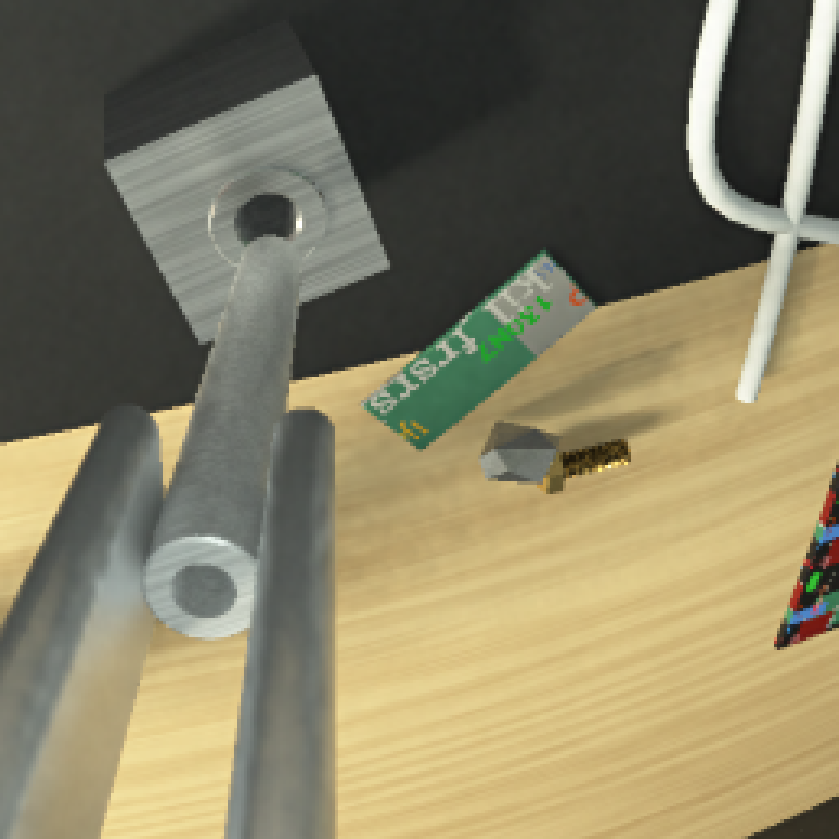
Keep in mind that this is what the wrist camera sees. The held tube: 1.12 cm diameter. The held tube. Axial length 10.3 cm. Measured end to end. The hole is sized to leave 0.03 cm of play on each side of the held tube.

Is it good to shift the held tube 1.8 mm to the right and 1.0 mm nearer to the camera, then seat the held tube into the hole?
No. Swing the held tube's tail end 7° to the right and 18° further from the camera, pivoting on its tip. Then make that move, and push it straight in.
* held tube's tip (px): (271, 266)
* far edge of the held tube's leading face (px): (278, 294)
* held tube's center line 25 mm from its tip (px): (261, 310)
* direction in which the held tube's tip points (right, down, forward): [0.00, -0.21, 0.98]
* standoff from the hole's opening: 13.4 mm
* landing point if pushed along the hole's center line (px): (260, 229)
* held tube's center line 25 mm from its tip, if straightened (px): (294, 347)
